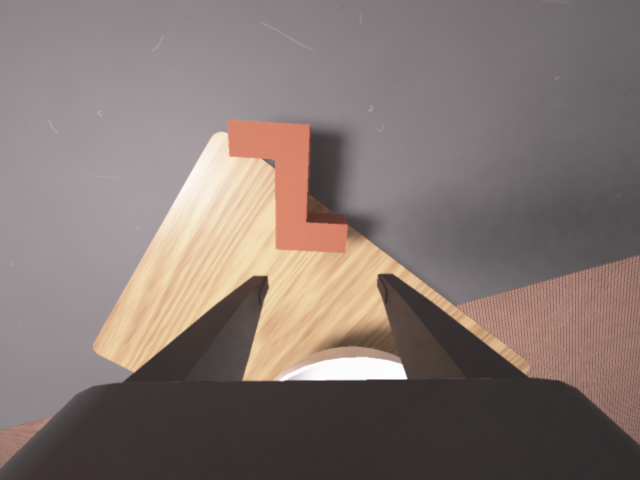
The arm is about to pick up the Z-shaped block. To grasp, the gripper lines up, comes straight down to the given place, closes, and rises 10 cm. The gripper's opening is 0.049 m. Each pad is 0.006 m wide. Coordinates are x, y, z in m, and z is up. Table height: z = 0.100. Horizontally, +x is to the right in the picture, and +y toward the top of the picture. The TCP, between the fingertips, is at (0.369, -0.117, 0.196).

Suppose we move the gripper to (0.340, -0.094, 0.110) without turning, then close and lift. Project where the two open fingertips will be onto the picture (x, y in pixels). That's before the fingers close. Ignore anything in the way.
(250, 198) and (315, 197)

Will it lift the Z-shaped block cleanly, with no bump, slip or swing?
Yes.
